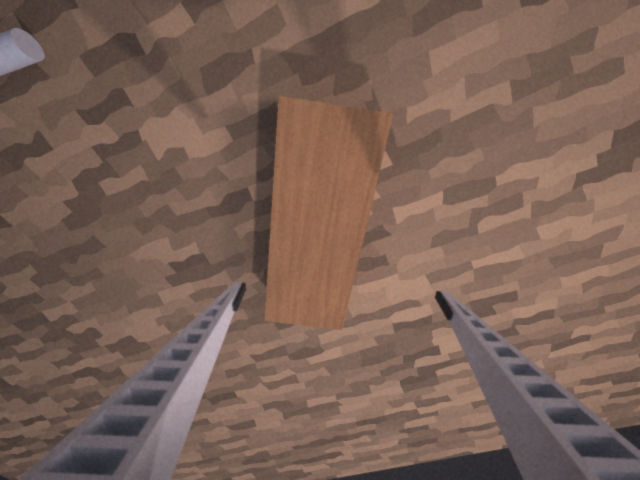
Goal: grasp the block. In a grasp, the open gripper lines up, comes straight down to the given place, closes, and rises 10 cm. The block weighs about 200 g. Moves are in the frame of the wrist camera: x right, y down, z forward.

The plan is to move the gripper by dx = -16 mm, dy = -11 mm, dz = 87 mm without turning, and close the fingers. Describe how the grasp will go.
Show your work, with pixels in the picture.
Open fingertips: (255, 253) and (367, 258)
Their height above the table: 10 mm
Way in: clear.
The fingers overlap it by 24 mm from their tips.
Width at the pads: 62 mm
Once gripped, the pads press on it about 5° from head-on.
Weight: about 200 g
Center of mass: (317, 226), 29 mm horizontally from the middle of where it's gripped
The pads can hold that.
Answer: It's held firmly, and lifts cleanly.
